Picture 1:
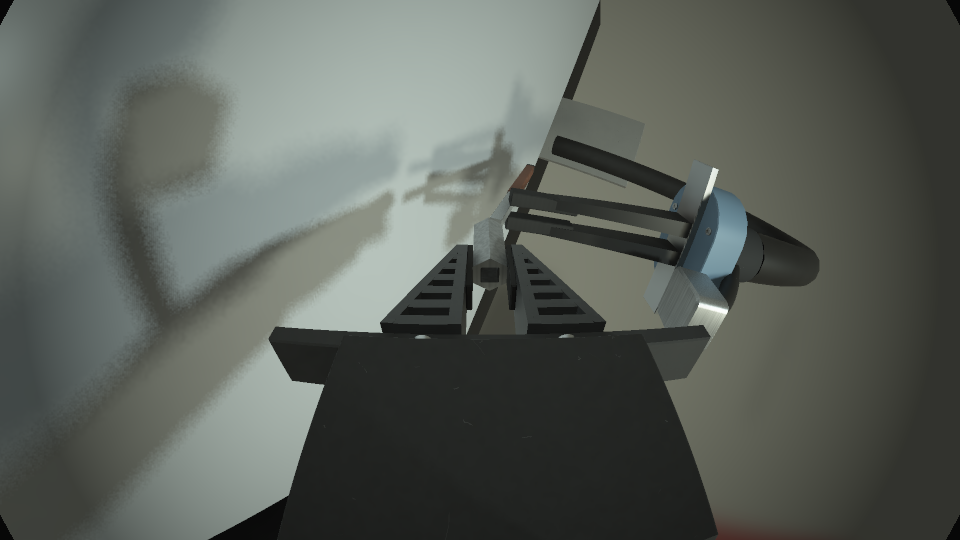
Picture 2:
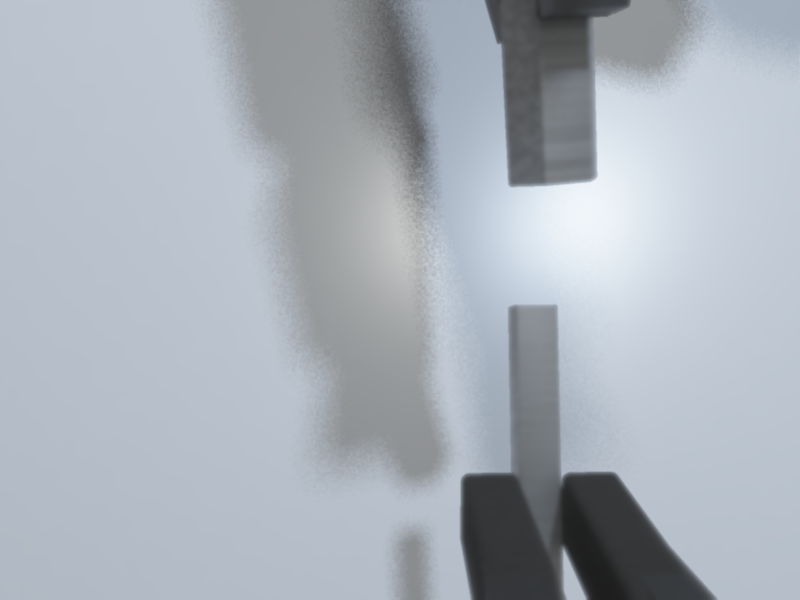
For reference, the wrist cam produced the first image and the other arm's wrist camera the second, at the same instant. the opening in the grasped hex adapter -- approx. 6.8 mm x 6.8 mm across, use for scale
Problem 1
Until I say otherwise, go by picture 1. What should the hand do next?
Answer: Swing the grasped hex adapter's tail end 14° left and 7° up in the image, pivoting on its leading end. Twist it 8° clockwise, as seen from its tail end. Move the grasped hex adapter 1.0 mm left and 3.4 mm down in the image. Then slide it straight on.
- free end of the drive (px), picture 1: (494, 224)
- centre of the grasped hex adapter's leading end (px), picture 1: (488, 231)
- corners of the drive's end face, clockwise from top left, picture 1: (489, 217), (501, 220), (499, 231), (487, 228)
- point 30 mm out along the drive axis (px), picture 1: (479, 248)
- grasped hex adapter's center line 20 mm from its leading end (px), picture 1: (489, 255)
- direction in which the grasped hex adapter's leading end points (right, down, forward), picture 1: [0.00, -0.57, 0.82]
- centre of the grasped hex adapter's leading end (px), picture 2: (553, 183)
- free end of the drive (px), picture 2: (532, 306)
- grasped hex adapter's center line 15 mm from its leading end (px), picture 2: (549, 81)
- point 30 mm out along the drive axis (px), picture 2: (528, 112)
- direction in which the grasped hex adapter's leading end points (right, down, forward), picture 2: [0.08, 0.98, 0.20]
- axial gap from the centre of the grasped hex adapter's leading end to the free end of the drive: 18.8 mm
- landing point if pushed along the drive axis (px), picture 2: (556, 305)
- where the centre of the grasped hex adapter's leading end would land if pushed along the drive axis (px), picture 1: (496, 218)
